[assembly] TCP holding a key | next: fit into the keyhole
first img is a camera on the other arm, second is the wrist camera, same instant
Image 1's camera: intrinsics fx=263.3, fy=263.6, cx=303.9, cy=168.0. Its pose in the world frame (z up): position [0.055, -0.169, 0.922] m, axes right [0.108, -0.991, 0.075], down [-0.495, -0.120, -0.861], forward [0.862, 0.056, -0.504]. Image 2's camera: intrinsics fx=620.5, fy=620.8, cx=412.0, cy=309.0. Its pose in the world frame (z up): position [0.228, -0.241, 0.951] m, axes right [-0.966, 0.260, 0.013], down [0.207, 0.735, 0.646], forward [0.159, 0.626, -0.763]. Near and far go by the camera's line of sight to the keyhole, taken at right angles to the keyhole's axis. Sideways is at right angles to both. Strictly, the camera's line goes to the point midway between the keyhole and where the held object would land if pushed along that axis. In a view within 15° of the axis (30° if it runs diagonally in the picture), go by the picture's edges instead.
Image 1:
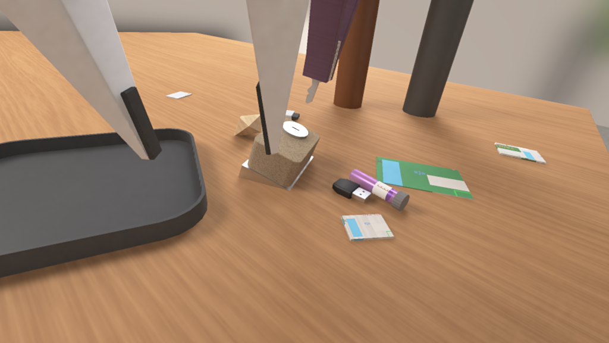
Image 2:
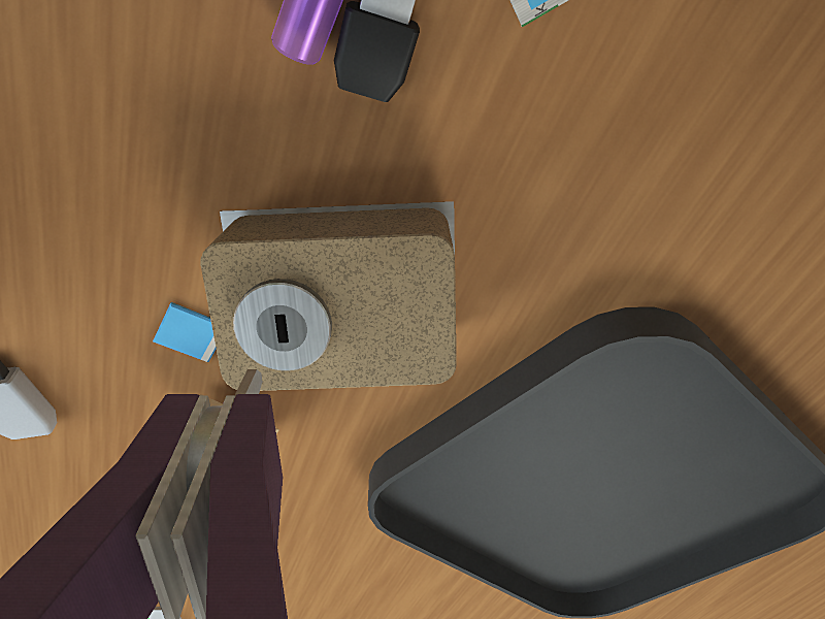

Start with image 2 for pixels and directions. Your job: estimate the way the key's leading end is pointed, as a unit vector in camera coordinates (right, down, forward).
[0.00, -0.41, 0.91]
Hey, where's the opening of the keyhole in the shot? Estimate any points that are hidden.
(281, 328)
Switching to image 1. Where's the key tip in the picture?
(306, 102)
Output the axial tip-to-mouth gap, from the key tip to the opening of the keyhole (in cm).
2.81 cm
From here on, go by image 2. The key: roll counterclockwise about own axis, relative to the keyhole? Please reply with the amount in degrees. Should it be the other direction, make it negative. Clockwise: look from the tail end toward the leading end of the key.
-2
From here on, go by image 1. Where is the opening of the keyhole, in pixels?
(295, 128)
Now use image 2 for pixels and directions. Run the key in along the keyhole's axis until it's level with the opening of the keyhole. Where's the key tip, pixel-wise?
(281, 325)
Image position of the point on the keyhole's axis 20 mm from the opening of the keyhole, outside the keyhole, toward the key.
(265, 364)
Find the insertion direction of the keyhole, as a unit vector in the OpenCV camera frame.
[0.00, -0.39, 0.92]
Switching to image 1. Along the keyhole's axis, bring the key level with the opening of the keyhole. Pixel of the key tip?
(296, 129)
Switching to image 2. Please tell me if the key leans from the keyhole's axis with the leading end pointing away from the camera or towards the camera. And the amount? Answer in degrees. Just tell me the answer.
Towards, 1°
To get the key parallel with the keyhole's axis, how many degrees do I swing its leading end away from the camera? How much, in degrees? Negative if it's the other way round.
1
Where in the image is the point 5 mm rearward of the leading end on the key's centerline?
(251, 389)
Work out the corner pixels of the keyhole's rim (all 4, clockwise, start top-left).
(274, 314), (285, 314), (289, 342), (278, 343)
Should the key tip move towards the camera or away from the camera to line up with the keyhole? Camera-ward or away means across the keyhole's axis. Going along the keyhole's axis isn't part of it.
Away
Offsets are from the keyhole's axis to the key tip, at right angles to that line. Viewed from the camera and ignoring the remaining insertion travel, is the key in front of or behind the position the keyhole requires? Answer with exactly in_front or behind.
in_front
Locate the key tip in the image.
(257, 377)
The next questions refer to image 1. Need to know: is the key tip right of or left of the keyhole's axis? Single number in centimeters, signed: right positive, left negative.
0.09
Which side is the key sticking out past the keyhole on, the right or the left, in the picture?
right
